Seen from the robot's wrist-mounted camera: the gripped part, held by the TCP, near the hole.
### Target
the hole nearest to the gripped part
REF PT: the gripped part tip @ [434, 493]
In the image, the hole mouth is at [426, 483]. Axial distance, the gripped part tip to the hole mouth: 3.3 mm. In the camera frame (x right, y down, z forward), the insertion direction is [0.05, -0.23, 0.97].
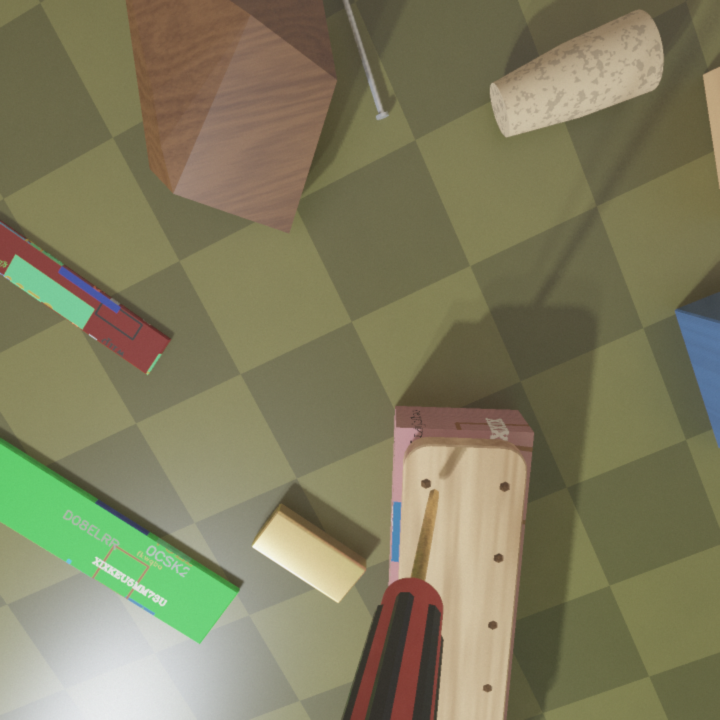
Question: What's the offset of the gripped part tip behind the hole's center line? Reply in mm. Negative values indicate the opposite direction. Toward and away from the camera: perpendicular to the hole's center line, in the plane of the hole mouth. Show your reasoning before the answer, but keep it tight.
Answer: Tip at [434, 493], hole at [426, 483]
Gap along the axis ≈ 3.3 mm
Pushed straight in, it lands at [433, 488]
Its miss has a component of 6.3 px away from the viewer
Scale that way ≈ 2.84 px/mm
Offset = 6.3 / 2.84 = 2.2 mm
=> 2.2
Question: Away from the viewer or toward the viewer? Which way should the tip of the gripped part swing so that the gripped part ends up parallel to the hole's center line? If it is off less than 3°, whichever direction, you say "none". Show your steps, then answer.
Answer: If it were straight, the gripped part would be seen about 27° from end-on
It's seen about 20° from end-on
Its tail end leans 27 - 20 = 7° toward the viewer, so its tip points away from the viewer
=> Toward
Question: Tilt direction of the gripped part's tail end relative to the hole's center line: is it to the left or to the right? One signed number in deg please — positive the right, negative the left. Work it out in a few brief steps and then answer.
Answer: Tip at [434, 493]
50 mm back along its center line: [420, 567]
If it were straight, that would be at [451, 591]
The difference has a component of 27.6 px to the left
At about 4.29 px/mm, that's 27.6 / 4.29 = 6.4 mm
Its tail end leans asin(6.4 / 50) = 7° that way, so its tip points to the right
=> -7
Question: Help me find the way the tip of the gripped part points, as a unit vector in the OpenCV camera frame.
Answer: [0.20, -0.12, 0.97]
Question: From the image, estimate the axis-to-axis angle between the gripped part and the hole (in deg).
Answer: 11°
